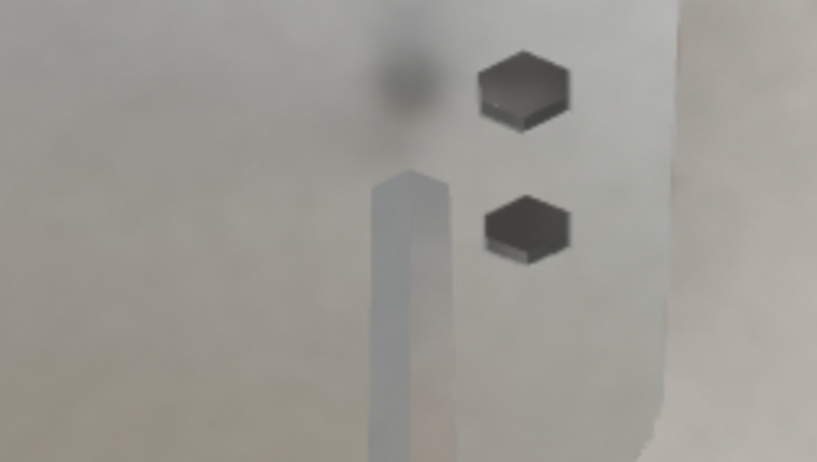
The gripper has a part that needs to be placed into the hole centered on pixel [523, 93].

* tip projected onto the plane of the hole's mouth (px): (412, 141)
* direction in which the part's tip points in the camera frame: [-0.03, -0.75, 0.66]
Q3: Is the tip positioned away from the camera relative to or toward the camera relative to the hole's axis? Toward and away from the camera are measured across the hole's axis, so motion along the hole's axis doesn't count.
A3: away
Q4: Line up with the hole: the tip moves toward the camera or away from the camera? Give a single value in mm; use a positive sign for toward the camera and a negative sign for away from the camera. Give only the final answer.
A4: 4.9
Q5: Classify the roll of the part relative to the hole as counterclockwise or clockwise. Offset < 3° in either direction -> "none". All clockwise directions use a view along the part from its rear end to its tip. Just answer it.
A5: none
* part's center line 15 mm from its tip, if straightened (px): (411, 331)
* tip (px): (412, 202)
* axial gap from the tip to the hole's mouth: 7.8 mm
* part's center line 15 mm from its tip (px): (412, 331)
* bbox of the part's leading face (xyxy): [372, 170, 451, 233]
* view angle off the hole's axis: 39°
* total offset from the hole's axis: 10.7 mm
